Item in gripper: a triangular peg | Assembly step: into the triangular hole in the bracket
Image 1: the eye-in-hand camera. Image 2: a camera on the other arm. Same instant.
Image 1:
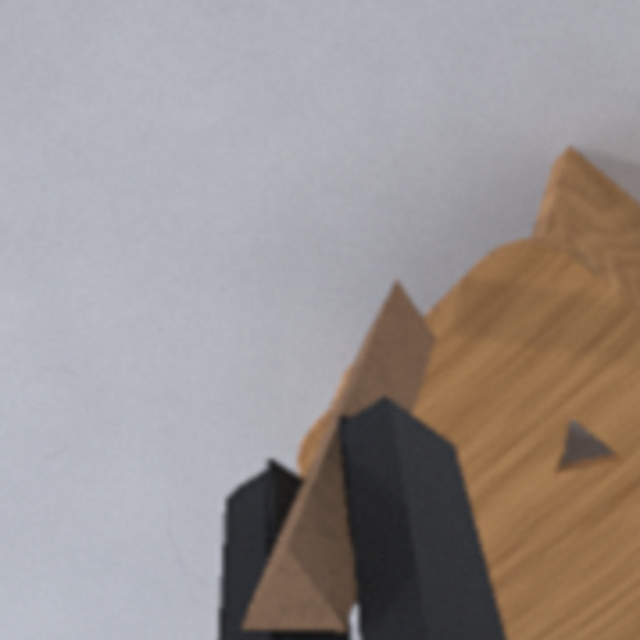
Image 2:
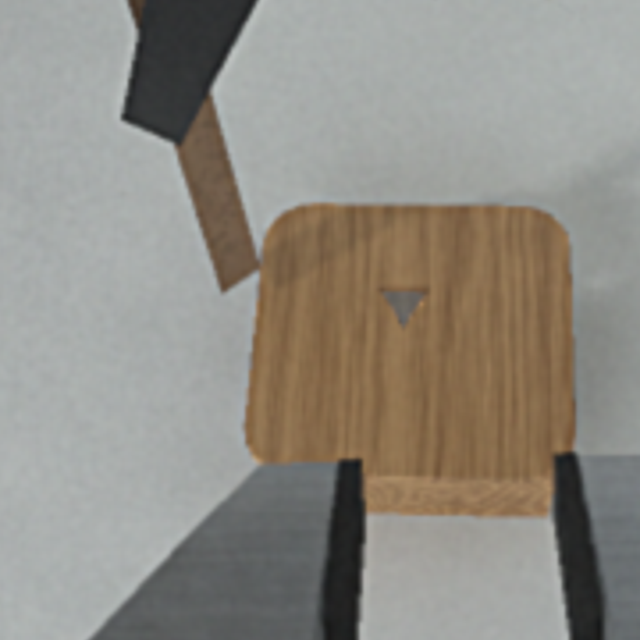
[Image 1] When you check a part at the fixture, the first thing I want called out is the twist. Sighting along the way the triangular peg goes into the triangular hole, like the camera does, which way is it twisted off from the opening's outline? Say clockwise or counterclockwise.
clockwise

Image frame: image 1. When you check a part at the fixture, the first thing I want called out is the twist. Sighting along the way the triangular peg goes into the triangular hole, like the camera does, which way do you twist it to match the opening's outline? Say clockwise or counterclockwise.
counterclockwise

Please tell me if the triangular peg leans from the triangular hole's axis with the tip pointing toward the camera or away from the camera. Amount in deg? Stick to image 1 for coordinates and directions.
14° away

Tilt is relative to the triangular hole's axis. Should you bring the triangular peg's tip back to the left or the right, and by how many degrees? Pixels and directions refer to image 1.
The right, 2°

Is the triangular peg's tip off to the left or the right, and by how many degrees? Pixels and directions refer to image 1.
The left, 2°

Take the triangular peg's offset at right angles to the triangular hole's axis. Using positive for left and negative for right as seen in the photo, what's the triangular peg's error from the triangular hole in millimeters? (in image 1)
+25.8 mm

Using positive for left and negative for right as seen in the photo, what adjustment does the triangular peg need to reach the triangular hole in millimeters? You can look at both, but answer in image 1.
-25.8 mm

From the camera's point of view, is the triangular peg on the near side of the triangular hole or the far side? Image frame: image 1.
The near side.
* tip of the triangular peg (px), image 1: (399, 318)
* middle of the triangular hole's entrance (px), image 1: (584, 451)
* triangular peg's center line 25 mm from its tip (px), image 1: (369, 396)
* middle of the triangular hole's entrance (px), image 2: (404, 300)
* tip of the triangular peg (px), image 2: (233, 274)
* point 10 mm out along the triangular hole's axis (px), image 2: (401, 274)
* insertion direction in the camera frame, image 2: [0.04, 0.49, 0.87]
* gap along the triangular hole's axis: 5.2 mm
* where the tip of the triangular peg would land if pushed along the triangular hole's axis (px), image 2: (238, 287)
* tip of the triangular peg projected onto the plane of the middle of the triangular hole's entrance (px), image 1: (408, 295)

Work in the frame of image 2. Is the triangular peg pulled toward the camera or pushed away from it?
pushed

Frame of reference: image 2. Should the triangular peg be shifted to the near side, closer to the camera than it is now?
Yes
